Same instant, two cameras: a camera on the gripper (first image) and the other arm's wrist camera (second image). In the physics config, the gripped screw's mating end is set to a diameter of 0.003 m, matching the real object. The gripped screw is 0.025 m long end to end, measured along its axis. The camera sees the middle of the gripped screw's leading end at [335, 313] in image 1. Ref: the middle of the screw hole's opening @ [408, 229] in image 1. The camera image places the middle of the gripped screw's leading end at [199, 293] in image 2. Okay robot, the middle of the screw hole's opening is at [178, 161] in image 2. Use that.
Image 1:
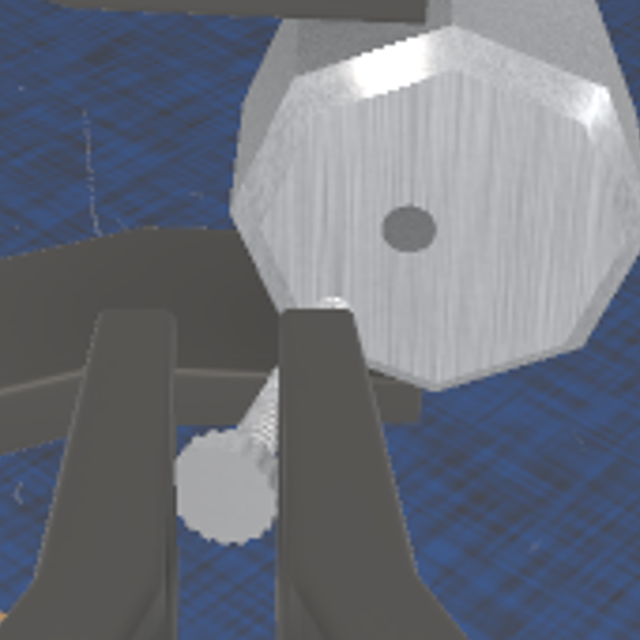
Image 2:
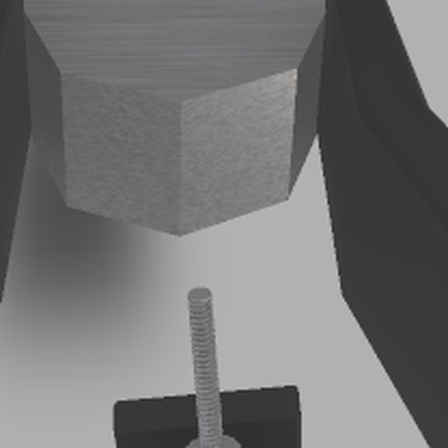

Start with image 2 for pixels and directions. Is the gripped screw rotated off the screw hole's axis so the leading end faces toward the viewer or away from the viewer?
Away

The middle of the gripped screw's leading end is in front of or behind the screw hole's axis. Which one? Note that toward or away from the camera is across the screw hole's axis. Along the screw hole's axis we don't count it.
In front

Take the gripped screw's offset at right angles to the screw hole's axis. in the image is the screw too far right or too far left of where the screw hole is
too far right

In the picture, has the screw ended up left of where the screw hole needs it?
No

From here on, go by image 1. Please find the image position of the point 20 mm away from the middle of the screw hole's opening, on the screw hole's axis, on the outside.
[409, 376]

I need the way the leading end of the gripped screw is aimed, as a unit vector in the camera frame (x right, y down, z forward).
[0.25, -0.44, 0.86]

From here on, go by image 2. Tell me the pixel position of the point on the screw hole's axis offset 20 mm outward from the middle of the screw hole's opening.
[177, 283]

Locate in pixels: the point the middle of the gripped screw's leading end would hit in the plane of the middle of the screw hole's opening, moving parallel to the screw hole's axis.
[202, 193]

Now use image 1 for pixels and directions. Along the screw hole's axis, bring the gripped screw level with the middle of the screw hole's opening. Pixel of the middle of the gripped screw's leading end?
[340, 199]

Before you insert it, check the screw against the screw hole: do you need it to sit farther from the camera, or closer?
Farther
